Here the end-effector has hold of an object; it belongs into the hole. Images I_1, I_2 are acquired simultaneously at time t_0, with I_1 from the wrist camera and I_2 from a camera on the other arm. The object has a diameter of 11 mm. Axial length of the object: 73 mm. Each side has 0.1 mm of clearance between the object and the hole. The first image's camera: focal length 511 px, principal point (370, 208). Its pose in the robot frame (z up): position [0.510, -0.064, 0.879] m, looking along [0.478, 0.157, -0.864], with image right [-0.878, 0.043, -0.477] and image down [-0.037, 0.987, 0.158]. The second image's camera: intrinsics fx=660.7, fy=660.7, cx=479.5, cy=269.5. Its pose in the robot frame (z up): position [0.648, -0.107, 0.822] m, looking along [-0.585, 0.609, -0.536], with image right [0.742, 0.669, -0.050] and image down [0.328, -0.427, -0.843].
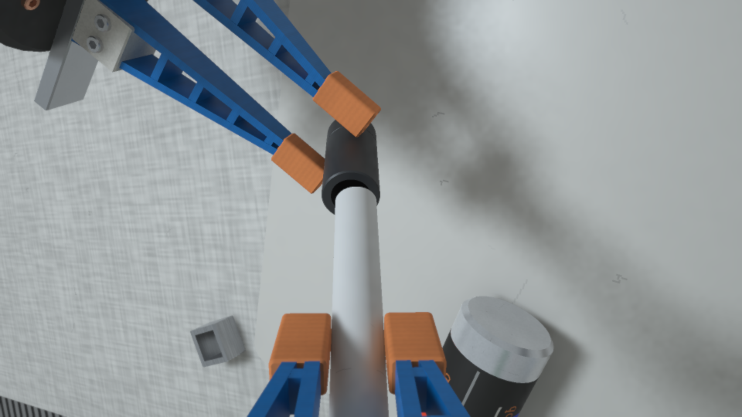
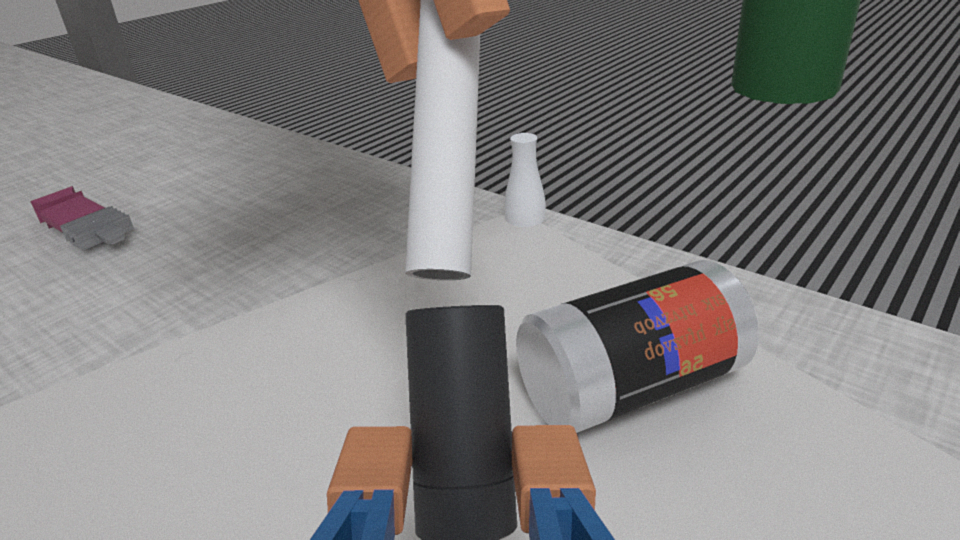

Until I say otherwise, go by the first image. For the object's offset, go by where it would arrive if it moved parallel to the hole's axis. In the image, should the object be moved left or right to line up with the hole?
Left
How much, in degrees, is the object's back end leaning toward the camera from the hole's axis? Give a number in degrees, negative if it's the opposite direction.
-7
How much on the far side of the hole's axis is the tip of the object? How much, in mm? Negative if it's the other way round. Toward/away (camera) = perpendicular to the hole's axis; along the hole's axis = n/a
-2.0
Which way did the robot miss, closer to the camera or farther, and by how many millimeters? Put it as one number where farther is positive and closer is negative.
-2.0 mm
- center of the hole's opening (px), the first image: (350, 196)
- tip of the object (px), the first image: (356, 202)
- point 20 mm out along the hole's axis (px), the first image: (350, 242)
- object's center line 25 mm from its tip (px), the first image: (356, 274)
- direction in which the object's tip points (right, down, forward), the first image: [-0.03, -0.68, 0.74]
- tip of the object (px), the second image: (438, 274)
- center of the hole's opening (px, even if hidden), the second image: (454, 308)
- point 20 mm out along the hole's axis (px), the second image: (448, 190)
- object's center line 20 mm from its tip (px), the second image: (443, 161)
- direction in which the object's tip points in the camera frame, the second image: [-0.04, 0.98, -0.18]
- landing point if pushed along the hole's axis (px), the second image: (439, 309)
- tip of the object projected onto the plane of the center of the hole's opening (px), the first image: (356, 190)
